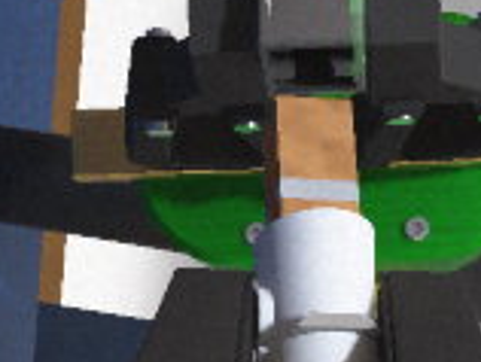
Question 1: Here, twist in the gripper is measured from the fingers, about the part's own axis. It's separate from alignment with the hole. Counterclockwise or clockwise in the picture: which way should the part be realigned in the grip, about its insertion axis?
counterclockwise
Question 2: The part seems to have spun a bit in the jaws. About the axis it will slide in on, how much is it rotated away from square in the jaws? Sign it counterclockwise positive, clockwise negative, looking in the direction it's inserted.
-13°
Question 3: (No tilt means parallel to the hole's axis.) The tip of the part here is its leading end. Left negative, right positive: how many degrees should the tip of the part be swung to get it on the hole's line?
3°
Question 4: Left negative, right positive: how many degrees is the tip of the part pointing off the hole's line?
-3°
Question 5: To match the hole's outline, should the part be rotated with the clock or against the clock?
against
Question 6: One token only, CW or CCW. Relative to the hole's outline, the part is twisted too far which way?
CW
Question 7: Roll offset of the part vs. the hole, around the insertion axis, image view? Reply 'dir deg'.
cw 16
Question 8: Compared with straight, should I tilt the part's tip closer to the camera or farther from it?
Closer to the camera.
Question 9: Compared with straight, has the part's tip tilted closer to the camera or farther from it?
Farther from the camera.
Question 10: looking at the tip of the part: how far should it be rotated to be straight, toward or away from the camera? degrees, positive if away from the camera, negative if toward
-5°
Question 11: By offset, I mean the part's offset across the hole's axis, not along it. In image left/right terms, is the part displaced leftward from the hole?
Yes
